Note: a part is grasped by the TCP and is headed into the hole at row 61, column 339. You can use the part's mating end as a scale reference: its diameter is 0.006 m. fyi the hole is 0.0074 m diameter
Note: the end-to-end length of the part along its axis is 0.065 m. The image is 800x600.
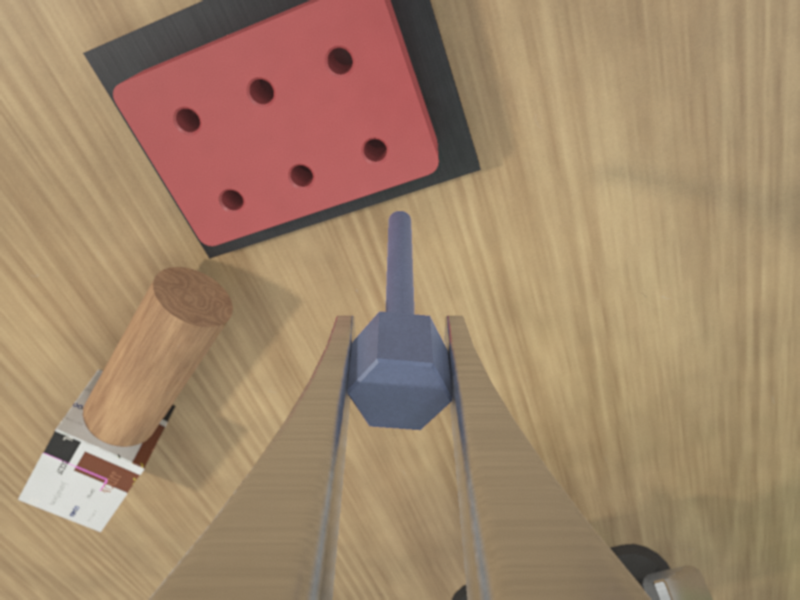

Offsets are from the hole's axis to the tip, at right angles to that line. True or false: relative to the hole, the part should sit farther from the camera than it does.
False
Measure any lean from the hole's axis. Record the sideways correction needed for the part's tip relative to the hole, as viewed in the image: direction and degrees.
Right, 2.2°
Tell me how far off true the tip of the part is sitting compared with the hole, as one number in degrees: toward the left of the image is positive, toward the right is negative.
2.2°
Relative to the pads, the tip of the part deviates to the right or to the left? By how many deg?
0.0°
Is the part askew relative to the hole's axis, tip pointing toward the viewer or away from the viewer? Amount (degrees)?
1.1° toward
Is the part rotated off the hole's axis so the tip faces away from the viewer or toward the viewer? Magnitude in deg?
1.1° toward
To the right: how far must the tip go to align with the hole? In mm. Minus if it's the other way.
-26
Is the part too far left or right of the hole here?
right
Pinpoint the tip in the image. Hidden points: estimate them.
[399, 221]
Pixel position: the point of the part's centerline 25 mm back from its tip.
[399, 272]
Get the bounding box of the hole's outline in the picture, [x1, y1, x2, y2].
[326, 48, 352, 75]
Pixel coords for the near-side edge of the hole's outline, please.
[342, 48]
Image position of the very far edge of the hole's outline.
[337, 74]
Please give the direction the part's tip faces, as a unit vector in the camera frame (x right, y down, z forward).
[0.00, -0.57, 0.82]
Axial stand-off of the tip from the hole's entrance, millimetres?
Unclear from nearly end-on: roughly 28 to 48 mm. A look from the side would help.
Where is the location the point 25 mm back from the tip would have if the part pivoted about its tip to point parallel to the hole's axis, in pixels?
[396, 269]
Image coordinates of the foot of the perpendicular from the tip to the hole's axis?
[319, 96]
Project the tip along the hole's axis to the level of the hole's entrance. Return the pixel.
[403, 167]
